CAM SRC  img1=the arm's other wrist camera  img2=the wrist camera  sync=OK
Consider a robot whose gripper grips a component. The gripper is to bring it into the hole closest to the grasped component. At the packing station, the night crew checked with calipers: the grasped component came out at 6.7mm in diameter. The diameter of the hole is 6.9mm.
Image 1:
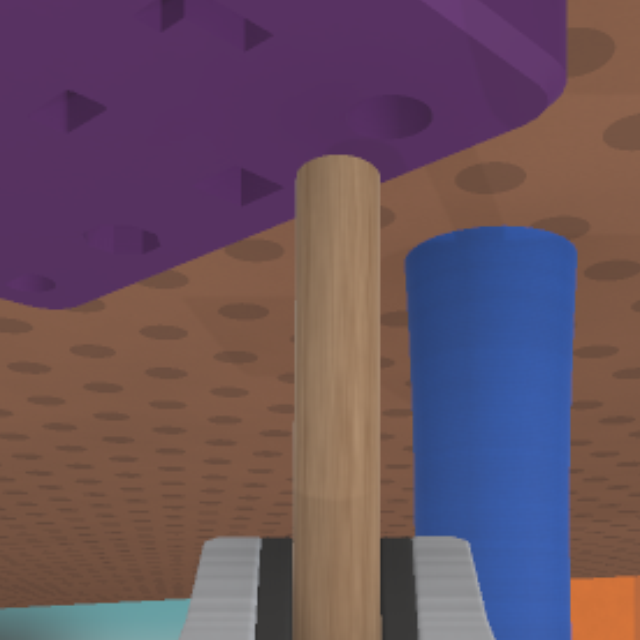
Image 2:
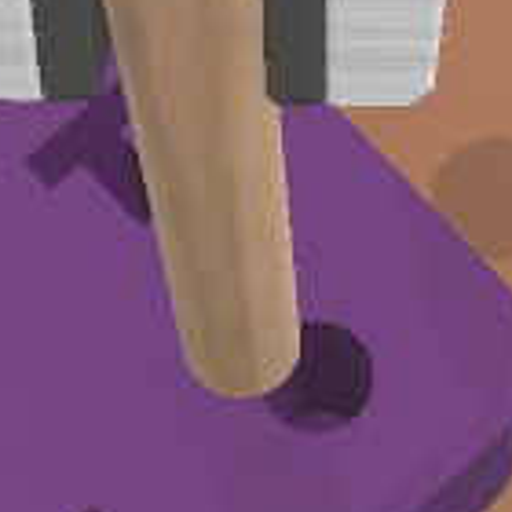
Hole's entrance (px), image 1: (389, 118)
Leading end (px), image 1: (338, 178)
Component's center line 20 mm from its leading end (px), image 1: (337, 421)
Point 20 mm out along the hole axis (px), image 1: (389, 366)
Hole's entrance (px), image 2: (315, 376)
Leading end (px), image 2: (241, 344)
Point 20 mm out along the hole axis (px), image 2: (302, 242)
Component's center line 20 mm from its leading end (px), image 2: (211, 152)
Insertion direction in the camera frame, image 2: [0.00, 0.14, 0.99]
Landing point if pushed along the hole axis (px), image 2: (247, 373)
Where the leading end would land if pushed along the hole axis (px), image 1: (338, 116)
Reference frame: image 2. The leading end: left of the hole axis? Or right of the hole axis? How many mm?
Left, 4.0 mm
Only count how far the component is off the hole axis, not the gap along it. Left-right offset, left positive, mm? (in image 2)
4.0 mm
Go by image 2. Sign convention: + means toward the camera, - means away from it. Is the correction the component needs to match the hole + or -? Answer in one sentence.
The correction is +.
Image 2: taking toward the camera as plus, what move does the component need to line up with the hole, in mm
+0.8 mm
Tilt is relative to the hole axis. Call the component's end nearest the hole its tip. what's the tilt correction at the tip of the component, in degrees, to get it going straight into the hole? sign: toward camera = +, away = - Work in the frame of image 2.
-6°
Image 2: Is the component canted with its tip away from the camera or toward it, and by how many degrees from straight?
Tip toward the camera, 6°
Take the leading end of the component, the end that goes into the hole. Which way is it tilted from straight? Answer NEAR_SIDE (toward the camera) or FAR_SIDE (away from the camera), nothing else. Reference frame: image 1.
FAR_SIDE
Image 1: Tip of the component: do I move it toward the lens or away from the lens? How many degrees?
Toward the lens, 6°
